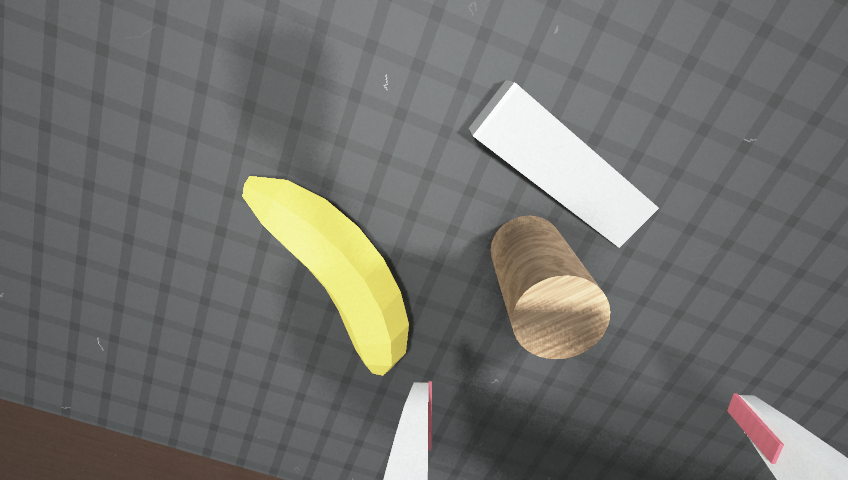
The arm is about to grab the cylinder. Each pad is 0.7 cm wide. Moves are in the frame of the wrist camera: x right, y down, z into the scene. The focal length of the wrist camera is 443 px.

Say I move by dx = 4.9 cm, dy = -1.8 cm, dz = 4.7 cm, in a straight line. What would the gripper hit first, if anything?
The cylinder

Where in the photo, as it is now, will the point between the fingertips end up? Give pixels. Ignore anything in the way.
(660, 309)

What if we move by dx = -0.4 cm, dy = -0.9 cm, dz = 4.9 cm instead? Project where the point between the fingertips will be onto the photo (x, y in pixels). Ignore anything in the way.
(526, 332)

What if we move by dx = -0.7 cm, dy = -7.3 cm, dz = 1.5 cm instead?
(543, 158)
